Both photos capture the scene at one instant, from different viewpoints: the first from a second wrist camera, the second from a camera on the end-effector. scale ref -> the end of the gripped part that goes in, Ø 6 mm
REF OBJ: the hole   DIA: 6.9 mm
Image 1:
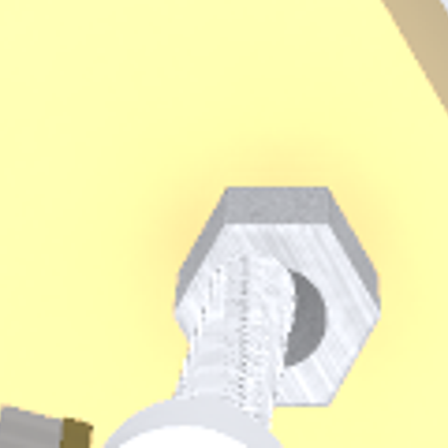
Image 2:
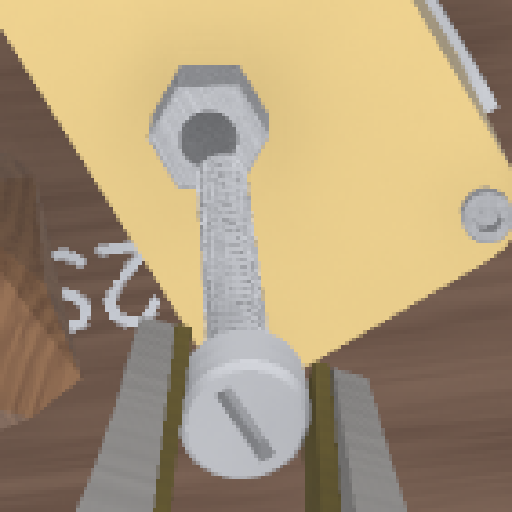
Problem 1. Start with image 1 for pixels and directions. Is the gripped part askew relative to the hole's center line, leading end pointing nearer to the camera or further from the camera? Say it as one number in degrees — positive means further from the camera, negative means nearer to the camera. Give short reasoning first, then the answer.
Leading end at (253, 293)
20 mm back along its center line: (224, 400)
If it were straight, that would be at (247, 435)
The difference has a component of 32.9 px nearer to the camera
At about 17.17 px/mm, that's 32.9 / 17.17 = 1.9 mm
Its back end leans asin(1.9 / 20) = 5° that way, so its leading end points further from the camera
Final answer: 5
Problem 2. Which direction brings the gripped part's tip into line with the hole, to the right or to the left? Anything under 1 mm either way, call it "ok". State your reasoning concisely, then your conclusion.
Leading end at (253, 293), hole at (276, 317)
Gap along the axis ≈ 3.3 mm
Pushed straight in, it lands at (254, 273)
Its miss has a component of 24.1 px to the left
Scale that way ≈ 14.62 px/mm
Offset = 24.1 / 14.62 = 1.6 mm
Final answer: Right
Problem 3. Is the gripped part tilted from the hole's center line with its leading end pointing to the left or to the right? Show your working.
Leading end at (253, 293)
20 mm back along its center line: (224, 400)
If it were straight, that would be at (247, 435)
The difference has a component of 23.9 px to the left
At about 17.13 px/mm, that's 23.9 / 17.13 = 1.4 mm
Its back end leans asin(1.4 / 20) = 4° that way, so its leading end points to the right
Final answer: Right
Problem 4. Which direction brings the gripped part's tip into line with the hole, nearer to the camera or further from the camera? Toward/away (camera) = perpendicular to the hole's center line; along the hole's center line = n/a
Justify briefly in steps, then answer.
Image 1: leading end at (253, 293), hole at (276, 317)
Image 2: leading end at (221, 175), hole at (208, 139)
Let g be the gap along the axis, d the offset away from image 1's camera, and s the offset to the right in image 1
s ≈ -1.7 mm
In image 1 it looks -1.5 mm out along the axis: 0.39 g + 0.92 d + 0.01 s = -1.5
In image 2 it looks 3.9 mm out along the axis: 0.38 g - 0.92 d + 0.03 s = 3.9
Solving: g = 3.2 mm, d = -3.0 mm
Final answer: Further
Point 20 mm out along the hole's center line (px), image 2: (203, 217)
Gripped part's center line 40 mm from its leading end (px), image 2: (244, 417)
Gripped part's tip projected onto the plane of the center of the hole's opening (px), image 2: (221, 163)
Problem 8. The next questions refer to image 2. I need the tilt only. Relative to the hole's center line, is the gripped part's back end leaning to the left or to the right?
Right
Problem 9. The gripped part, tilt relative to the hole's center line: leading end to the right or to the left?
Left
